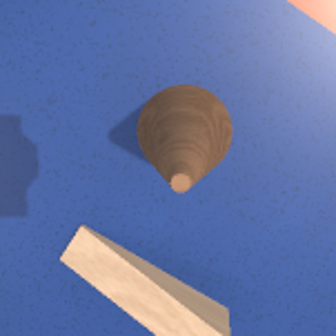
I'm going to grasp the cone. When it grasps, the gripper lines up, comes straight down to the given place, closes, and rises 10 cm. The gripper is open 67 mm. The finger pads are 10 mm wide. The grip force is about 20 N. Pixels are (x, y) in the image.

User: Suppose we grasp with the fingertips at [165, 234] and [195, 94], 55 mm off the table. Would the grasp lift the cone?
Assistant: Yes.
